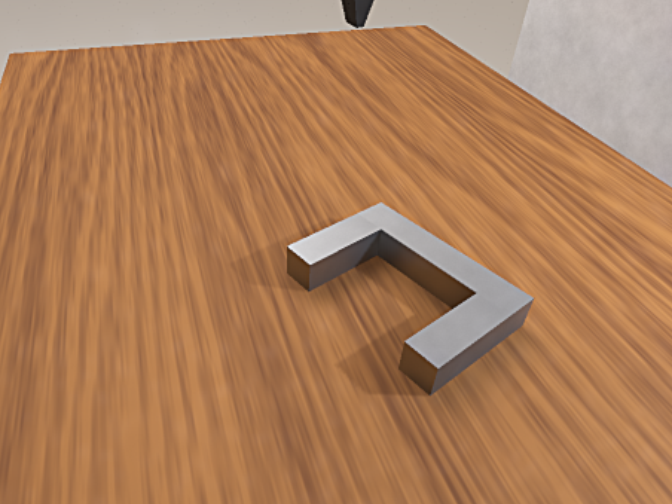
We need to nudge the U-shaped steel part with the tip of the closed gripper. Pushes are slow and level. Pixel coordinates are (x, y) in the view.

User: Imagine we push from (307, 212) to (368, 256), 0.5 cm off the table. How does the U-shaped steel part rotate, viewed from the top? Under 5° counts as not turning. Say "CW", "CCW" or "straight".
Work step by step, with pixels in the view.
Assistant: In the view, it goes mostly right.
The center of mass is at (412, 278). Projected to the push's height, it's at (410, 286).
The push's line passes through the center of mass.
Pushing right, through the center of mass, slides it with almost no turn.
Answer: straight
